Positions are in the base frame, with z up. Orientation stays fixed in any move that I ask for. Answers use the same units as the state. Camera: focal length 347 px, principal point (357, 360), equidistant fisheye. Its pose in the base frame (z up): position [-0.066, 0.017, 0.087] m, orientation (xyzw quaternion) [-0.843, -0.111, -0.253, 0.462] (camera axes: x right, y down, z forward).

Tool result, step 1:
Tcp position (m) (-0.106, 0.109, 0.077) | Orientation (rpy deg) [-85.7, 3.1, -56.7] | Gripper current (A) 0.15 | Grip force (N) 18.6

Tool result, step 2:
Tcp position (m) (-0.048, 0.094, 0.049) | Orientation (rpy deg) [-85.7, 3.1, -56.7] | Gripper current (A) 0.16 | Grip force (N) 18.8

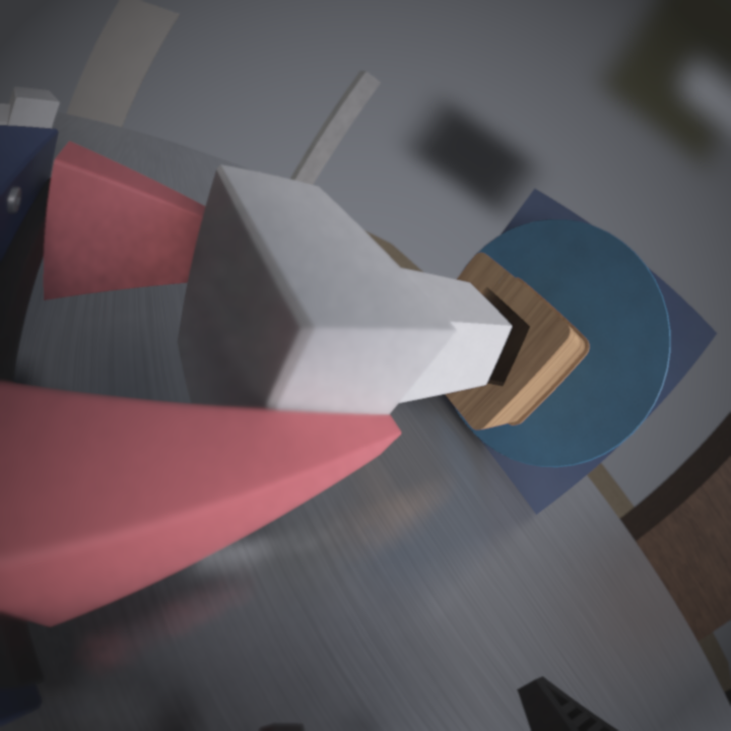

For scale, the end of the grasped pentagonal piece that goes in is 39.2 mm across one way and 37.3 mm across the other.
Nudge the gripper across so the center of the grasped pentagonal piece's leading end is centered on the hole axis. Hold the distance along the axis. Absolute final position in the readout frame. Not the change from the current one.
(-0.049, 0.096, 0.049)

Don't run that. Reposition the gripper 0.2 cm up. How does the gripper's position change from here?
(0.000, 0.000, 0.002)
